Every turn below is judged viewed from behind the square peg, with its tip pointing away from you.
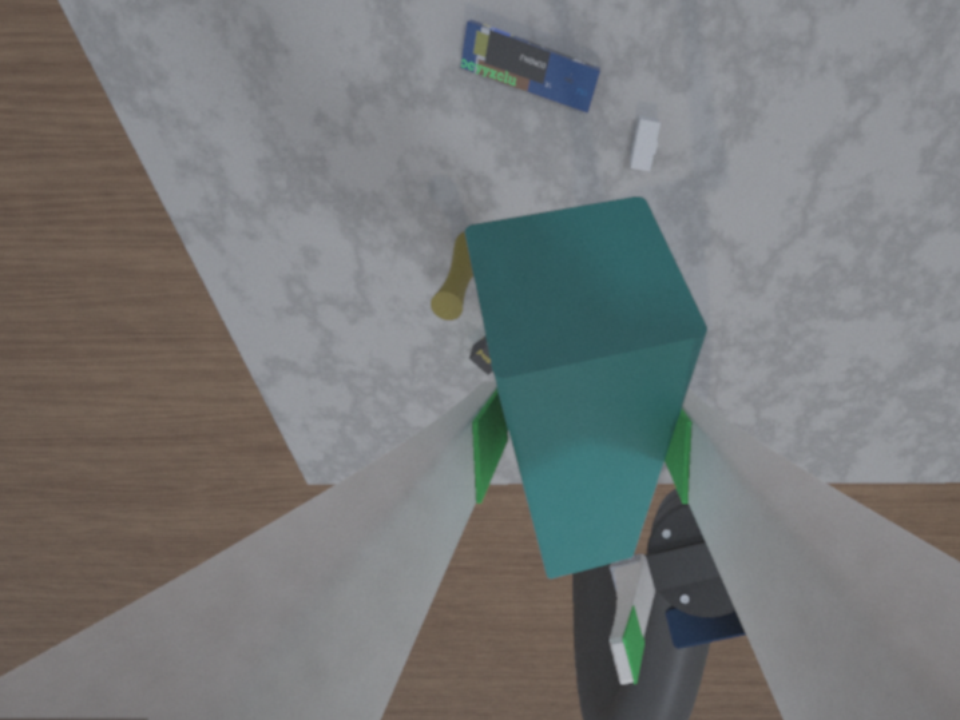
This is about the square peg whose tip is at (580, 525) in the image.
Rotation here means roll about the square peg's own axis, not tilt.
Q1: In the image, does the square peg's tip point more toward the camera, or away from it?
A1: Away
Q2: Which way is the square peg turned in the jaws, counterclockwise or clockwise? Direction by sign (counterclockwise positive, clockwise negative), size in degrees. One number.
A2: +14
